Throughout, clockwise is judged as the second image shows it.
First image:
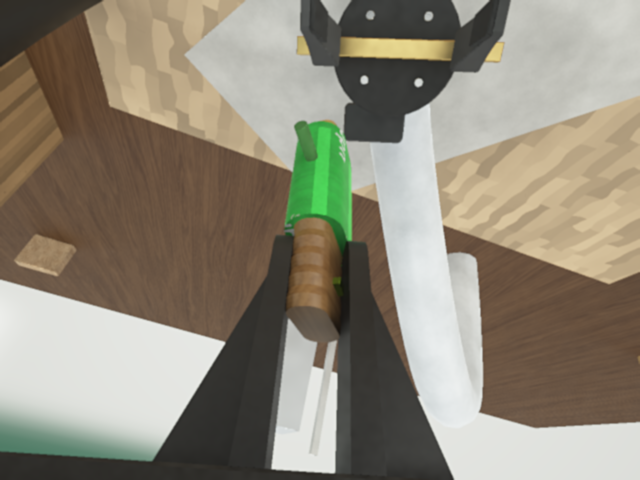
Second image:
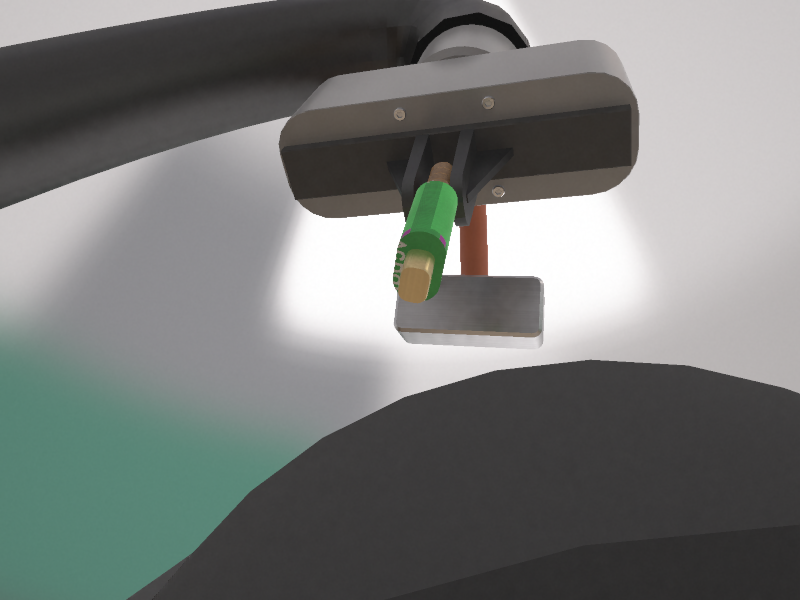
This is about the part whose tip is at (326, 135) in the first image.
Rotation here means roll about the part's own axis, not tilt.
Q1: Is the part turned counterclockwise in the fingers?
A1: No

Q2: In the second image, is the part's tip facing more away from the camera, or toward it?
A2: Toward

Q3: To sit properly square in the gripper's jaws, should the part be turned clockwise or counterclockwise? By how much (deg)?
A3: Counterclockwise, 19°
